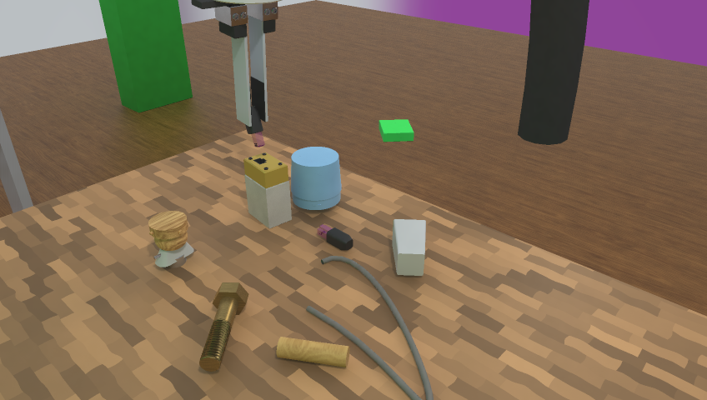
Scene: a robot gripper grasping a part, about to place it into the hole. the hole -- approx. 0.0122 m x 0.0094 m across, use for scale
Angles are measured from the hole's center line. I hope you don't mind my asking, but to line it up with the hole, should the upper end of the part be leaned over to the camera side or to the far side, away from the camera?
Camera side
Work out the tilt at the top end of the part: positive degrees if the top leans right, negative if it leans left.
-10°
